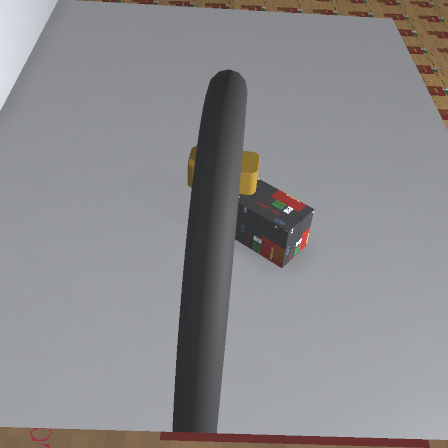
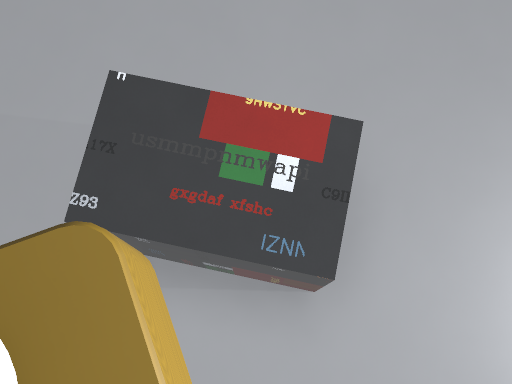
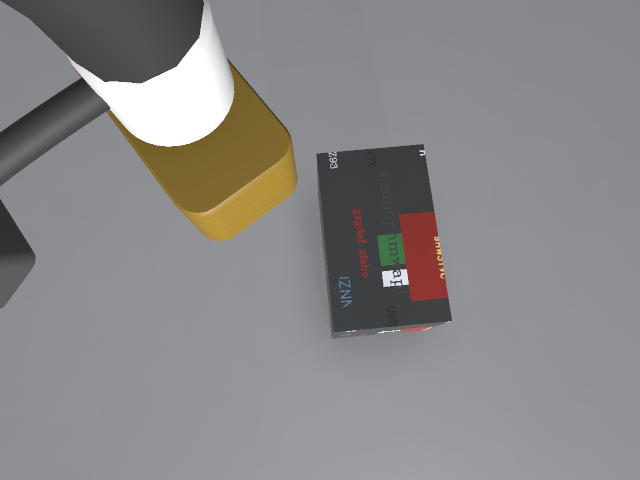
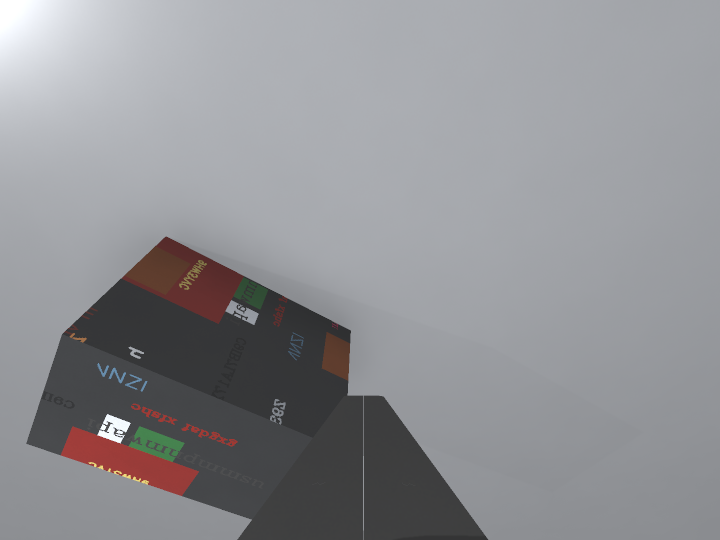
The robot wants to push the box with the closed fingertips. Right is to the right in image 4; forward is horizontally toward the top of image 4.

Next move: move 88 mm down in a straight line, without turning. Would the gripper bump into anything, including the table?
No.
